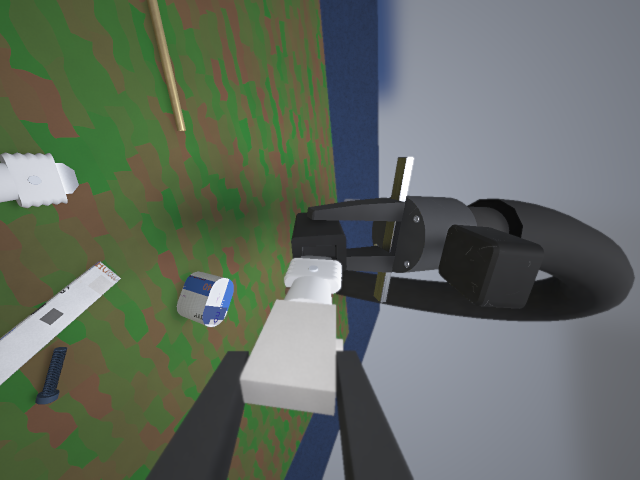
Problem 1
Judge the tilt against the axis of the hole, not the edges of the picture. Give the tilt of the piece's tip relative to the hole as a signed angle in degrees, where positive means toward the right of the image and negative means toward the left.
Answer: +8°

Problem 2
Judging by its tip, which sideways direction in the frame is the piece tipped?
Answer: Right

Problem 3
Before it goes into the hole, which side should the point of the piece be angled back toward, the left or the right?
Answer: It should be angled back toward the left.

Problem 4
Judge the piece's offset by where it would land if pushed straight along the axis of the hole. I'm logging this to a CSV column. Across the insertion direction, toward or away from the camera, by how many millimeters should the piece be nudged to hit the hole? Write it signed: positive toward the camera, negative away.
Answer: 2

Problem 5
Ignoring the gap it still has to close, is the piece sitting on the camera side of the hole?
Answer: No

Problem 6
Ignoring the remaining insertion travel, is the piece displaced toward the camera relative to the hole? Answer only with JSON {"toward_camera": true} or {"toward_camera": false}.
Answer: {"toward_camera": false}

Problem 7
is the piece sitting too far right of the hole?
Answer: no

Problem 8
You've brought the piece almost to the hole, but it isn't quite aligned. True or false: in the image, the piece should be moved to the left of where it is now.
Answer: False

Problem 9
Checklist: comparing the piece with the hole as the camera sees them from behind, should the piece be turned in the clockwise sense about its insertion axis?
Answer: No

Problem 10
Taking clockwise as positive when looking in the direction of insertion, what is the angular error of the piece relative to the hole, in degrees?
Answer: 4°

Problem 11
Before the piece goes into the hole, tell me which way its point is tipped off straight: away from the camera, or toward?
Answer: Toward

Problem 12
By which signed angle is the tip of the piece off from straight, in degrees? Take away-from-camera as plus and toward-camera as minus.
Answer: -4°

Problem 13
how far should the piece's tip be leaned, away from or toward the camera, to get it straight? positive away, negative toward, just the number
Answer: +4°
